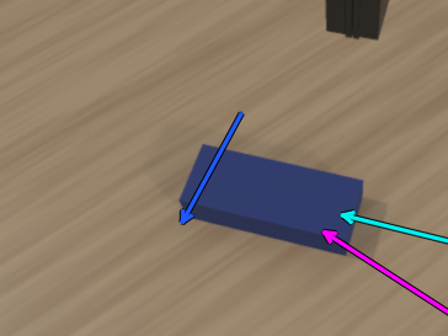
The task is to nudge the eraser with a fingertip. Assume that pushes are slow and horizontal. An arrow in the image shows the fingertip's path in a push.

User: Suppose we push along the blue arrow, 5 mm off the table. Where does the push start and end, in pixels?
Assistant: From (241, 114) to (182, 221)

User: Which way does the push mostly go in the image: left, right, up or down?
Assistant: down

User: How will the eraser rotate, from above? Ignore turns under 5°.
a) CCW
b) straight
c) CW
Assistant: a
